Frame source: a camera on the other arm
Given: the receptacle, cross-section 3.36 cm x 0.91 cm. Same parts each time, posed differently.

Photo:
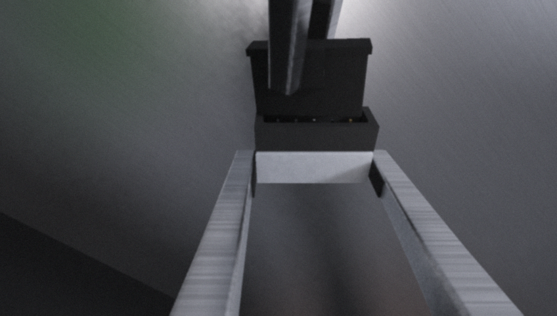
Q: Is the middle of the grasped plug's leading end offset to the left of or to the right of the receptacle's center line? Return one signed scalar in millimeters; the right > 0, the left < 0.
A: -2.1

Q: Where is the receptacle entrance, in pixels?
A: [314, 115]

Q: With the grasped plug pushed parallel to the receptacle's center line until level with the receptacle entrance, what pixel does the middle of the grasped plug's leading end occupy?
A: [308, 114]

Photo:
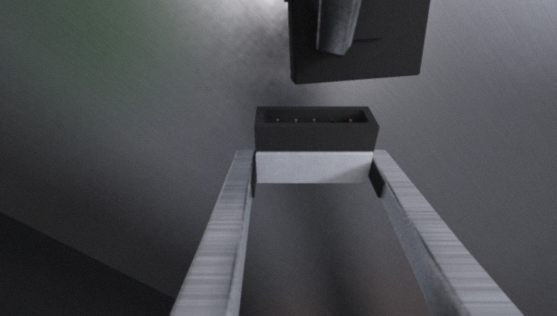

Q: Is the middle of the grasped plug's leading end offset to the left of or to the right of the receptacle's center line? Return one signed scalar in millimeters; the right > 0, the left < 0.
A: +9.9

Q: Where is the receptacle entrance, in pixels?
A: [314, 115]

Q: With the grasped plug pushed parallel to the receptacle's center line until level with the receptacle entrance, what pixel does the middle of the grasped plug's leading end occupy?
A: [344, 130]

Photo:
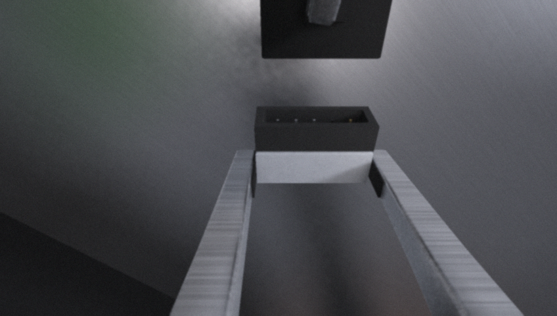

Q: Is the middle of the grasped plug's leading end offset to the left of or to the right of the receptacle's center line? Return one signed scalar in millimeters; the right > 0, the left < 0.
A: 0.0

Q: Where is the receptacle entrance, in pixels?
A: [314, 115]

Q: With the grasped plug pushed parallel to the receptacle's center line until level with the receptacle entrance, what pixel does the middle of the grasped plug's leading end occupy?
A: [314, 115]

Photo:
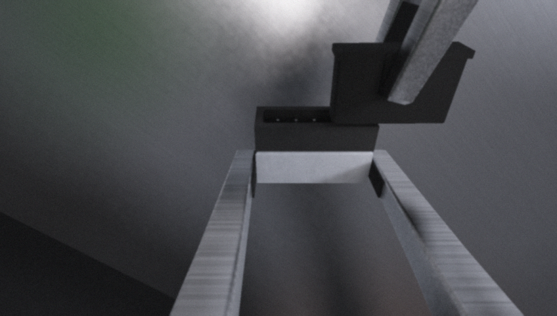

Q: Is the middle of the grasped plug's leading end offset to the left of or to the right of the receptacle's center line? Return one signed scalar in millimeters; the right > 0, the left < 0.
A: +21.4

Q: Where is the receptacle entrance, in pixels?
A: [314, 115]

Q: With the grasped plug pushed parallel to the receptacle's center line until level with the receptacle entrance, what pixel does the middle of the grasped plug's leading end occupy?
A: [382, 124]

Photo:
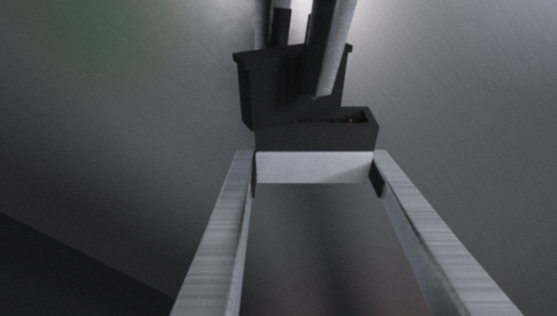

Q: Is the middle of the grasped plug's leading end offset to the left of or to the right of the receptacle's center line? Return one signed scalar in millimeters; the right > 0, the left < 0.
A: -7.1

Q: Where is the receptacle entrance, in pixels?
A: [314, 115]

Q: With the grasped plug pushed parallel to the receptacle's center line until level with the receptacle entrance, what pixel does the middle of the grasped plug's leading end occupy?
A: [292, 115]

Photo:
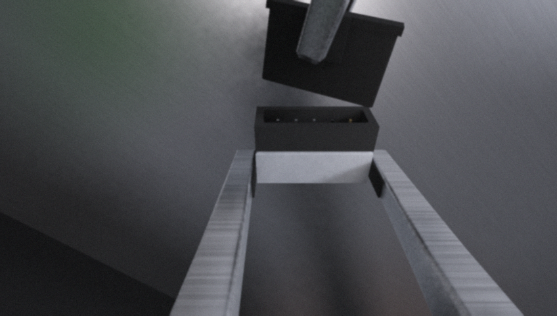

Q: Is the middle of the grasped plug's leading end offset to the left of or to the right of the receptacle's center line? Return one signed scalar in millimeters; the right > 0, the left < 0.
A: +0.3

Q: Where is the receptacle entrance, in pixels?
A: [314, 115]

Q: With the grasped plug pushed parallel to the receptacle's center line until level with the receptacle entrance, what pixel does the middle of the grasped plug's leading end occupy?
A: [314, 120]

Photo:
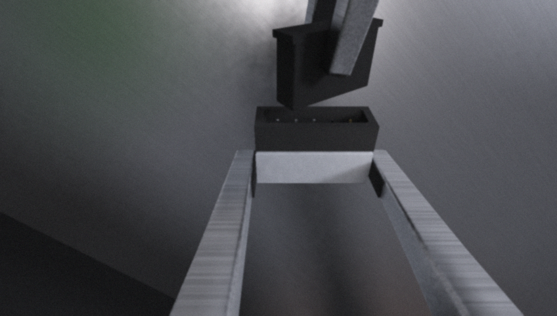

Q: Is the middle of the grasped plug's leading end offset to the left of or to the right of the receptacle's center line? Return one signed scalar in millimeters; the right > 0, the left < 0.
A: +2.5

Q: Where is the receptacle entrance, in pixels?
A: [314, 115]

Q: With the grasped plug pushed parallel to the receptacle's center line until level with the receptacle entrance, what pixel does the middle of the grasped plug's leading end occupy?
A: [322, 110]

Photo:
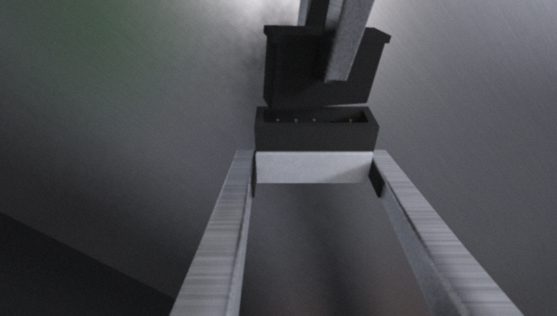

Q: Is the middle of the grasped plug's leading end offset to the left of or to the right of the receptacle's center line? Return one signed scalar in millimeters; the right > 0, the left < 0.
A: 0.0

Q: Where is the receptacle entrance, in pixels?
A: [314, 115]

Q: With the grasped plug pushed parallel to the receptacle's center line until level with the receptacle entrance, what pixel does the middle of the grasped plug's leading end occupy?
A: [314, 115]
